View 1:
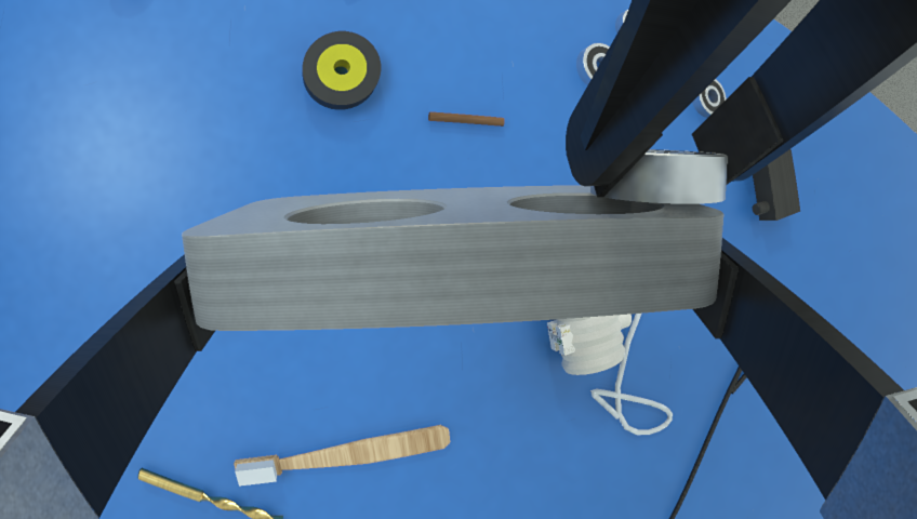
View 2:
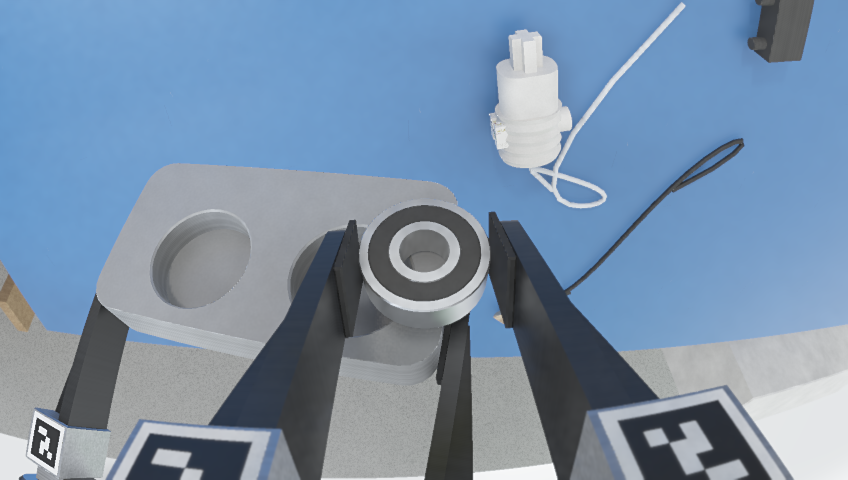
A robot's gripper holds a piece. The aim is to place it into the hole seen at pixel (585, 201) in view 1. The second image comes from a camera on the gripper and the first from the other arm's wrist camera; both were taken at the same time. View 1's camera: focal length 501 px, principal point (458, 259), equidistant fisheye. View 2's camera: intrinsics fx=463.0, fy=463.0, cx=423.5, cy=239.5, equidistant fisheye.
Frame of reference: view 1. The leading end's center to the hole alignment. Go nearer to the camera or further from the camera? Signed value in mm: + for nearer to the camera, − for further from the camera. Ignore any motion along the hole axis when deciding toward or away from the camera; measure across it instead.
10

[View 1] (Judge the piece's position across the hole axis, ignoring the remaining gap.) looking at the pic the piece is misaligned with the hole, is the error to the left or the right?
to the right
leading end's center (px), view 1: (658, 194)
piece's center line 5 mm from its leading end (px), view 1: (658, 170)
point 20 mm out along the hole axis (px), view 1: (585, 98)
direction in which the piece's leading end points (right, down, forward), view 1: [0.03, 0.97, 0.24]
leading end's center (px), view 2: (425, 270)
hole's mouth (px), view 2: (350, 277)
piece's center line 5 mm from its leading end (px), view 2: (424, 259)
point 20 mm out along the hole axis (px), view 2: (334, 228)
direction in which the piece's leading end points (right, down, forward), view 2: [0.02, 0.55, 0.84]
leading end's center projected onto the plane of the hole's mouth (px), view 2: (425, 272)
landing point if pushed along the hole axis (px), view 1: (657, 198)
